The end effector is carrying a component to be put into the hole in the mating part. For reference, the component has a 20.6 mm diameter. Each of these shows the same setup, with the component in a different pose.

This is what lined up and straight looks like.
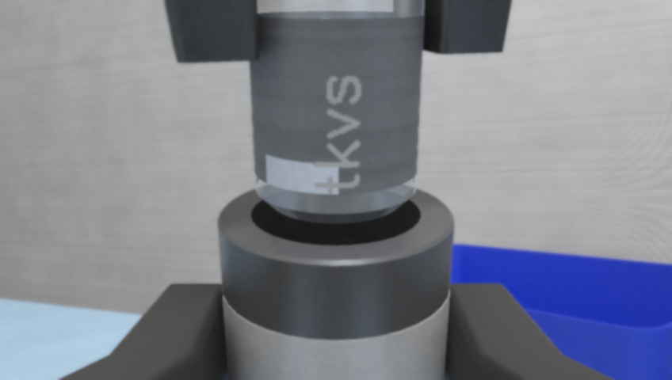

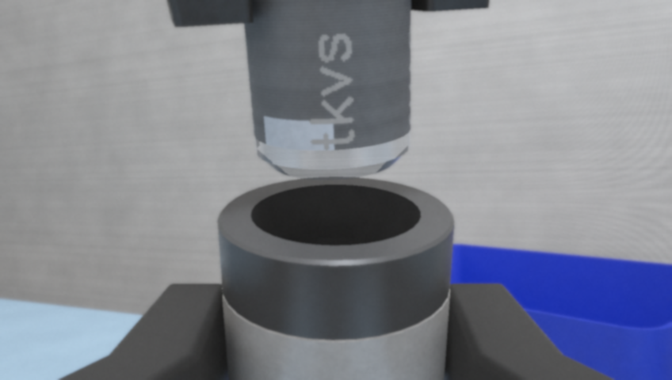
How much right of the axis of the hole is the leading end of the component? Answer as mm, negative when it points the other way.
-0.3

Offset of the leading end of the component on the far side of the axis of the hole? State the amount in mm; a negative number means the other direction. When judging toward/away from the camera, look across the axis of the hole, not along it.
4.4

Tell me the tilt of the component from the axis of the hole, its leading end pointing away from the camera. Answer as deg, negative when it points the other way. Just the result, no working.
1

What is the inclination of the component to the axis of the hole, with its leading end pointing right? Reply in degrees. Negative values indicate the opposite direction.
2

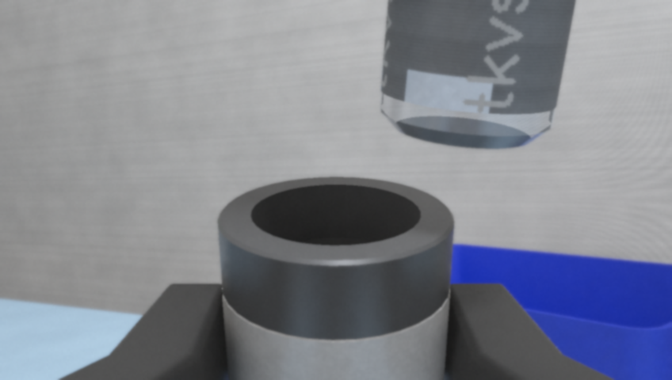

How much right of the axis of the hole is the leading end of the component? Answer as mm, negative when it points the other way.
15.5

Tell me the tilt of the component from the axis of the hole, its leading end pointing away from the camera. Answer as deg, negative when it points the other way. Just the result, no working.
0

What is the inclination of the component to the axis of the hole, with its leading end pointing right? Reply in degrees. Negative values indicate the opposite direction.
-3
